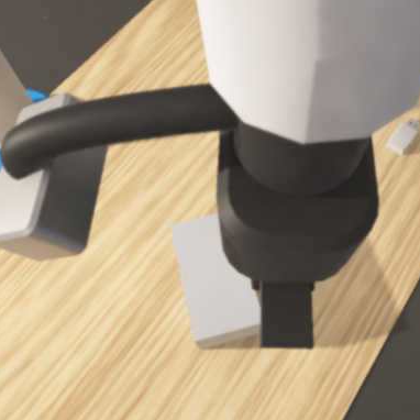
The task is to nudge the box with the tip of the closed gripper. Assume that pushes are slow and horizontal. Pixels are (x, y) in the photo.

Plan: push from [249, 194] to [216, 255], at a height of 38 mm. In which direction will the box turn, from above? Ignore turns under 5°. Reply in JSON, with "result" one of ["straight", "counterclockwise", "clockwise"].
{"result": "counterclockwise"}
